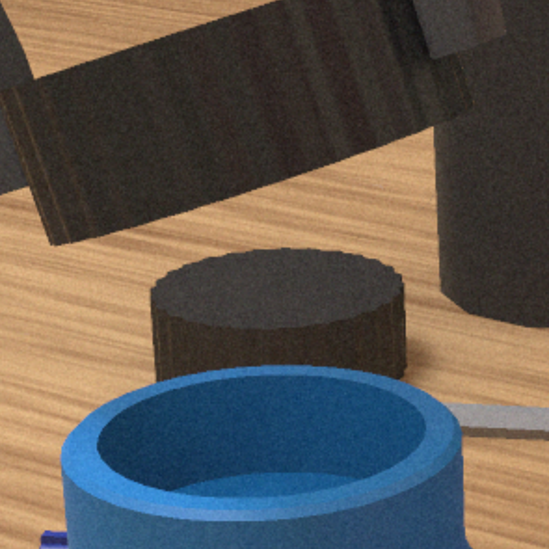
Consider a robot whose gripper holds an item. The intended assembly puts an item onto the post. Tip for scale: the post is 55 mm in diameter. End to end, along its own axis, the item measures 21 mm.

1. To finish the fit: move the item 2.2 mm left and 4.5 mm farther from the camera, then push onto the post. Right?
No. That move goes the wrong way. Tilt the item's upper end 16 degrees right and 13 degrees closer to the camera, pivoting on its bottom. Move the item 2.2 mm left and 4.5 mm closer to the camera. Then push it straight on.
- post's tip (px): [262, 432]
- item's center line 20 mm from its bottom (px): [215, 31]
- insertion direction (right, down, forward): [0.00, 0.93, 0.36]
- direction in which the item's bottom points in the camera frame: [0.30, 0.94, 0.17]
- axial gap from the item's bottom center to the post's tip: 35.6 mm
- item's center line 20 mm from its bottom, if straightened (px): [256, 28]
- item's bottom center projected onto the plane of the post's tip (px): [277, 419]
